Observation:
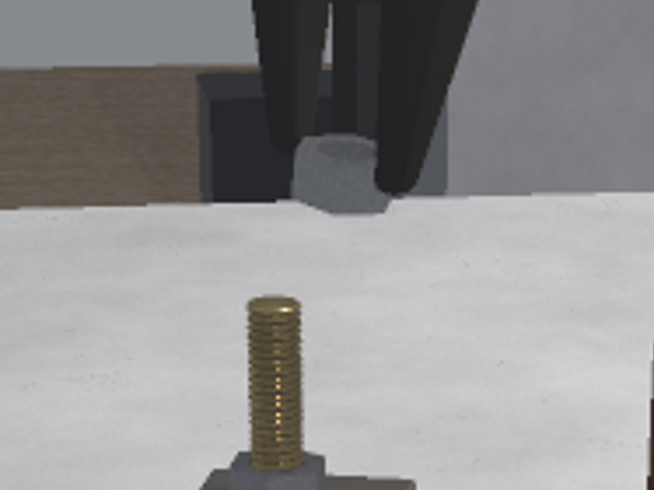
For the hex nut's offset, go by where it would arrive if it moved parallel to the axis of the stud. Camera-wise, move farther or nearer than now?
Farther

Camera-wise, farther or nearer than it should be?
Nearer

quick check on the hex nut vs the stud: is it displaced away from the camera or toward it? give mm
toward the camera, 8.7 mm

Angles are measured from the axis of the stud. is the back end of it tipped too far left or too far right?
right

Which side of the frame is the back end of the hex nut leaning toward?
Right

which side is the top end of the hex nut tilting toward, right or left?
right

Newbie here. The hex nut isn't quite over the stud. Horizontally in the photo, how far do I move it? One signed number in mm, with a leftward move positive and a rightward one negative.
+9.7 mm

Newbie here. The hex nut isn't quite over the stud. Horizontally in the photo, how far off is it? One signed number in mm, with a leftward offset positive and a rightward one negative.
-9.7 mm

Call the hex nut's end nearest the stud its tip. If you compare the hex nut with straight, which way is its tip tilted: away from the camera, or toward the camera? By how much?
Away from the camera, 5.6 degrees

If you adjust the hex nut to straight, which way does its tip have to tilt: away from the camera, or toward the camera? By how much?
Toward the camera, 5.6 degrees

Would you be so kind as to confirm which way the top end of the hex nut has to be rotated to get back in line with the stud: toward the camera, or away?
Away
